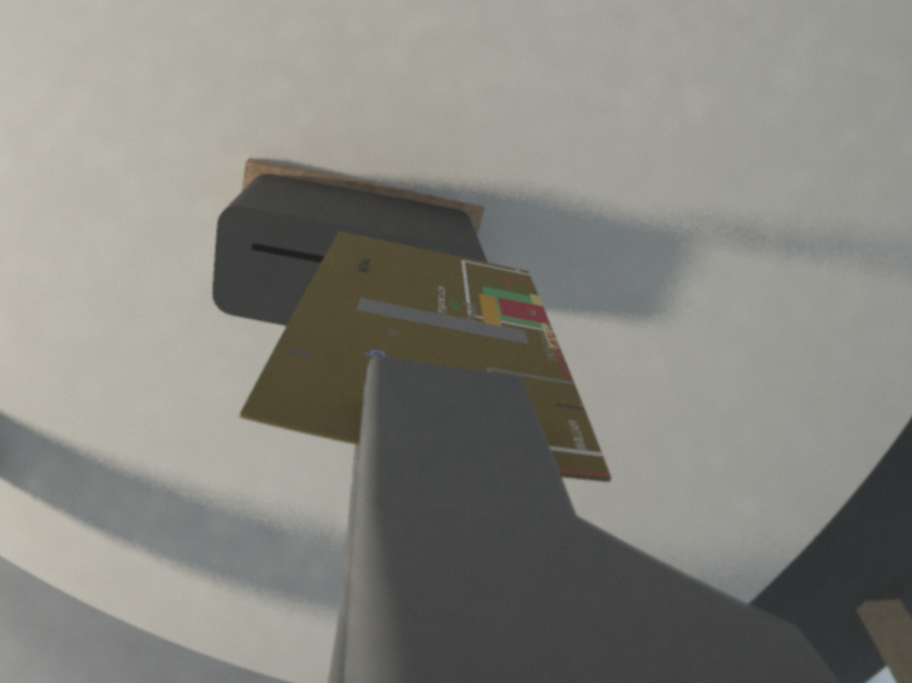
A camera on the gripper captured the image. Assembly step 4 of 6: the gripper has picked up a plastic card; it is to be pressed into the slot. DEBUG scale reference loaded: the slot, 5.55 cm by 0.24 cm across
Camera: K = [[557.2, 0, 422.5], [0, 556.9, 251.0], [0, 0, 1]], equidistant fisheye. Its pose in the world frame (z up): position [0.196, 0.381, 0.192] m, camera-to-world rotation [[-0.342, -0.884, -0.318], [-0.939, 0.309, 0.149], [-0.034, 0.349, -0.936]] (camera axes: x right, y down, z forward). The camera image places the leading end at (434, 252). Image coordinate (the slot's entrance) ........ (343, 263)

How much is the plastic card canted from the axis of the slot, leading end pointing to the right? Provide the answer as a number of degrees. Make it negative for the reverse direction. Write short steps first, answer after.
Leading end at (434, 252)
50 mm back along its center line: (433, 336)
If it were straight, that would be at (450, 346)
The difference has a component of 17.8 px to the left
At about 5.13 px/mm, that's 17.8 / 5.13 = 3.5 mm
Its back end leans asin(3.5 / 50) = 4° that way, so its leading end points to the right
So: 4

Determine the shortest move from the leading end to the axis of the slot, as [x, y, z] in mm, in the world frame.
[3.5, 26.3, 1.9]

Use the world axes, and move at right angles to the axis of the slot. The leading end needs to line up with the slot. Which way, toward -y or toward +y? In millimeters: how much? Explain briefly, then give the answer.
Move to the right ≈ -25.6 mm, along [-0.40, -0.91, -0.08]
Move further from the camera ≈ 7.3 mm, along [-0.92, 0.40, -0.01]
y: -25.6 × -0.91 + 7.3 × 0.4 = 26.2 mm
So: 26.2 mm +y

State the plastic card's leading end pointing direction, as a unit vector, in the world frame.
[-0.02, 0.02, -1.00]

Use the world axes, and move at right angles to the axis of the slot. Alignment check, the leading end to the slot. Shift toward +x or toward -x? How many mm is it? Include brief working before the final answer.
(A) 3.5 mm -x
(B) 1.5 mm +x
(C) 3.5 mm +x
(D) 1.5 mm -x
Move to the right ≈ -25.6 mm, along [-0.40, -0.91, -0.08]
Move further from the camera ≈ 7.3 mm, along [-0.92, 0.40, -0.01]
x: -25.6 × -0.4 + 7.3 × -0.92 = 3.5 mm
So: C

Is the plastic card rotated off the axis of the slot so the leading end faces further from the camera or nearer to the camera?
further

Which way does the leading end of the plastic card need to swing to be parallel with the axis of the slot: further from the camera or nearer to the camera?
nearer

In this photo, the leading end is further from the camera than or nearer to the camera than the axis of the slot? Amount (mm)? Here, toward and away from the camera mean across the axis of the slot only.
7.3 mm nearer

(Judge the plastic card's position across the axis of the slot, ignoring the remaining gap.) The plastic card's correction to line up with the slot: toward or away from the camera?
Away

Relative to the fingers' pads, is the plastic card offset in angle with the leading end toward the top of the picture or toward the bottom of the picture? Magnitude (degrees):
2 degrees down
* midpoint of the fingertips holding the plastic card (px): (437, 411)
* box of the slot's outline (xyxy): [251, 242, 437, 283]
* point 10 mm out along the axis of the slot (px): (340, 277)
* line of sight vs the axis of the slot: 23 degrees
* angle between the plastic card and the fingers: 5 degrees
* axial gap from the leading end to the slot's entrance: 7.1 mm
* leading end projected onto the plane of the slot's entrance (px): (432, 243)
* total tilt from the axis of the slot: 5 degrees
